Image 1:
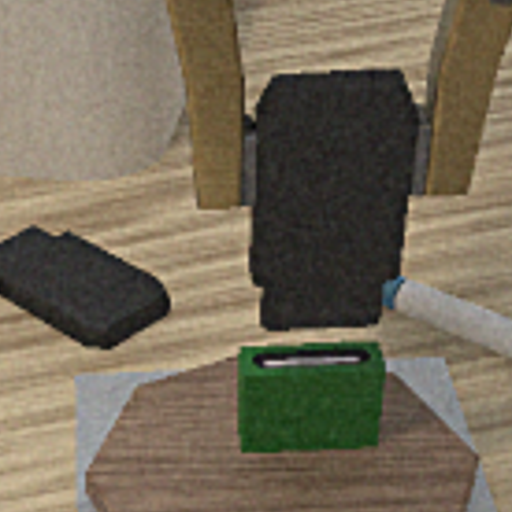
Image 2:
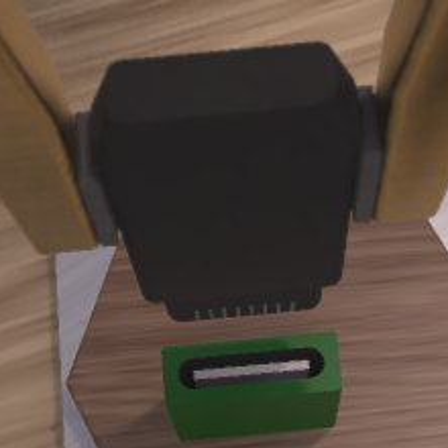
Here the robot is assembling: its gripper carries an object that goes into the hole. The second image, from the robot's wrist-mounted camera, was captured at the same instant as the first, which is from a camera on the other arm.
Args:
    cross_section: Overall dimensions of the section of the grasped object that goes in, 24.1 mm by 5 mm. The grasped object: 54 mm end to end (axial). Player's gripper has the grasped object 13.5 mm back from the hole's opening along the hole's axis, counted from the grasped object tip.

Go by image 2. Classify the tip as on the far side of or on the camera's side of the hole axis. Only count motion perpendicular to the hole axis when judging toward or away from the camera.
Far side
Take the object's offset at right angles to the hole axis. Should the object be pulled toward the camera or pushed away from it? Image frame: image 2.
pulled
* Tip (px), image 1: (319, 322)
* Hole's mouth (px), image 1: (311, 357)
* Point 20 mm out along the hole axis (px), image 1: (316, 279)
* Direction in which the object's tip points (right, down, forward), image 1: [0.08, 0.76, 0.64]
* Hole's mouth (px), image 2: (251, 368)
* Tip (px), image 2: (244, 301)
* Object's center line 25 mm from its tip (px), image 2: (235, 222)
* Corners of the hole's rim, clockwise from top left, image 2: (177, 359), (321, 345), (325, 376), (180, 390)
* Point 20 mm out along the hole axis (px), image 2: (247, 320)
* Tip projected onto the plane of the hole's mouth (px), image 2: (247, 335)
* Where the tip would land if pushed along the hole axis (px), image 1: (316, 375)
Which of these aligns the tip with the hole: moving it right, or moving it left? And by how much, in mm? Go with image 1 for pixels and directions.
1 mm left
